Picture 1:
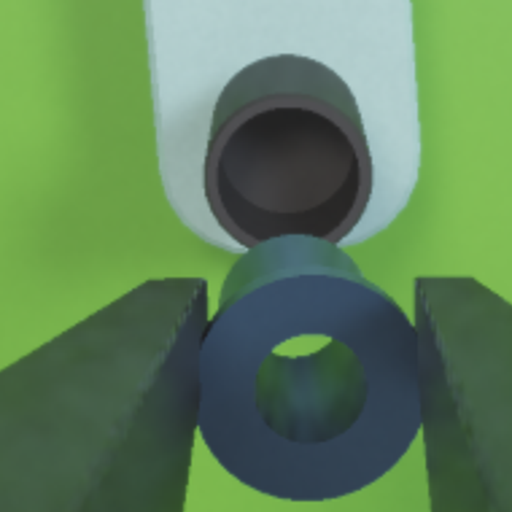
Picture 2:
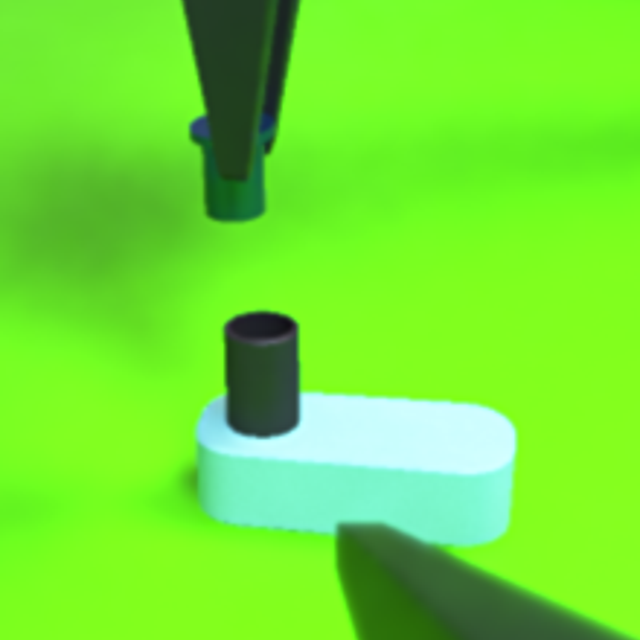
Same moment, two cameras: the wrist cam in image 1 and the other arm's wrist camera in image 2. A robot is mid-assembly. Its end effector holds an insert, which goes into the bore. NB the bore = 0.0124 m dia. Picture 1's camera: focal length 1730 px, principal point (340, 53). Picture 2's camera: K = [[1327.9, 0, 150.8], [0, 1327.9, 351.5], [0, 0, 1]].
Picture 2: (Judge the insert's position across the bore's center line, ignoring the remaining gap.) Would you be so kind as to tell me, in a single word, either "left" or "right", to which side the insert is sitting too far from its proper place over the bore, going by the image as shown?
left

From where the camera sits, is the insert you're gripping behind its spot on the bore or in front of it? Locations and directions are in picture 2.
Behind
